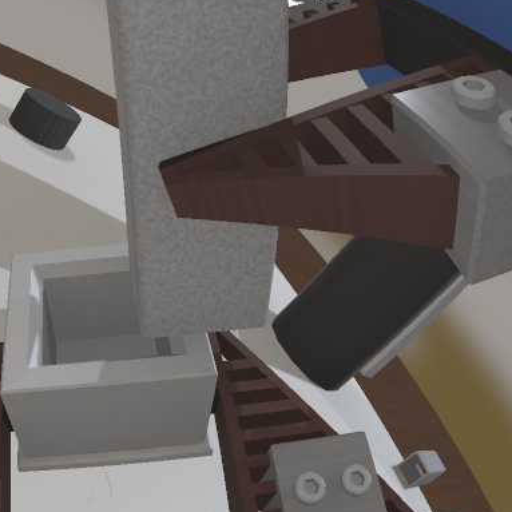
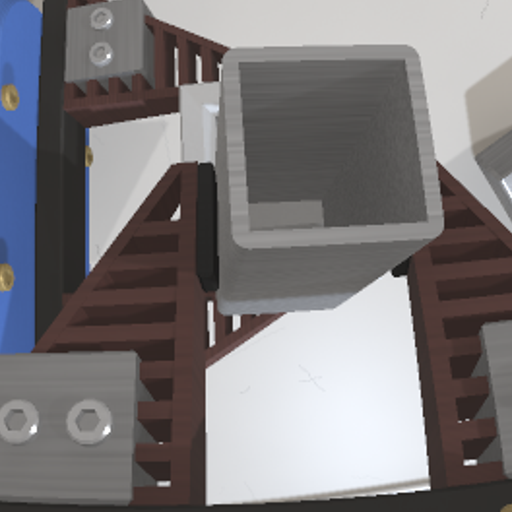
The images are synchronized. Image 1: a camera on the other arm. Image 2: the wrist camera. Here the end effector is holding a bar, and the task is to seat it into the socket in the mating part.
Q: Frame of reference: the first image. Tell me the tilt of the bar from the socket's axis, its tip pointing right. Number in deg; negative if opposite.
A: 1
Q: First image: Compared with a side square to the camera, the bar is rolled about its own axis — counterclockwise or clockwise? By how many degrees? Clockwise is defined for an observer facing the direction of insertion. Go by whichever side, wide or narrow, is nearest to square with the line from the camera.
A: counterclockwise, 13°
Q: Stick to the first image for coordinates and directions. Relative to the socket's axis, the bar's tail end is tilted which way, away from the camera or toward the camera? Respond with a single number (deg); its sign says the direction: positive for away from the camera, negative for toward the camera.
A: 9
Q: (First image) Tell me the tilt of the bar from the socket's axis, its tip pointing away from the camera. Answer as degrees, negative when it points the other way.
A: -9
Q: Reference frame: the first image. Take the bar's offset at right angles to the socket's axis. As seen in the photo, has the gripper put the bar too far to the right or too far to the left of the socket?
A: It has put it too far to the right.
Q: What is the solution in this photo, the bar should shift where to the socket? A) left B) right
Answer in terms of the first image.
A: A
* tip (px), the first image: (194, 294)
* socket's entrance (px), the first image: (101, 305)
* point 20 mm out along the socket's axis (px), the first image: (91, 206)
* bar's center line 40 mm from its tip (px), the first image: (191, 48)
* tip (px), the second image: (275, 252)
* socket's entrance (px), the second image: (277, 163)
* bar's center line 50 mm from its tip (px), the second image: (326, 152)
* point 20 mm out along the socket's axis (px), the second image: (270, 123)
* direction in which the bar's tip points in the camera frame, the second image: [-0.01, 0.31, 0.95]
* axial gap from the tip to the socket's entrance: 0.17 cm
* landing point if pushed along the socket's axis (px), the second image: (276, 253)
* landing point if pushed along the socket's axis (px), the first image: (193, 302)
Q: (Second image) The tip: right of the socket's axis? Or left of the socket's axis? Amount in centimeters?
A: left, 0.05 cm
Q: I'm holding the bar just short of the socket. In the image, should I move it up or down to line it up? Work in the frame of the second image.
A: up
